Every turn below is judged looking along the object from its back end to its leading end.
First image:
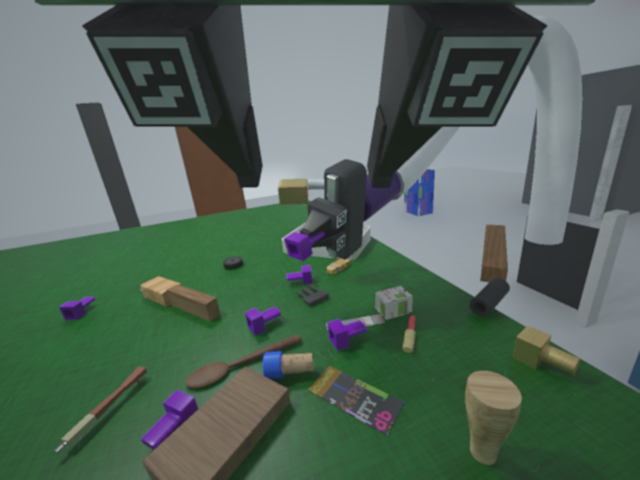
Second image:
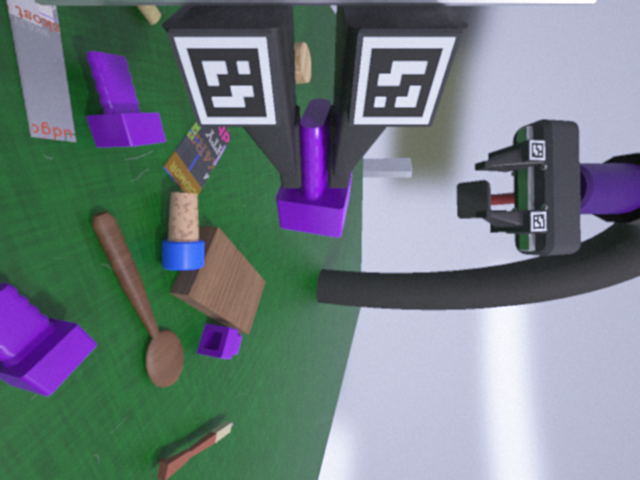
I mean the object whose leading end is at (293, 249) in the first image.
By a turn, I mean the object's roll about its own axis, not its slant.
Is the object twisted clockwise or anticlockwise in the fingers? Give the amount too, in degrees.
clockwise, 12°
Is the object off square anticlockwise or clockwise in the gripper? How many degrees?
clockwise, 12°
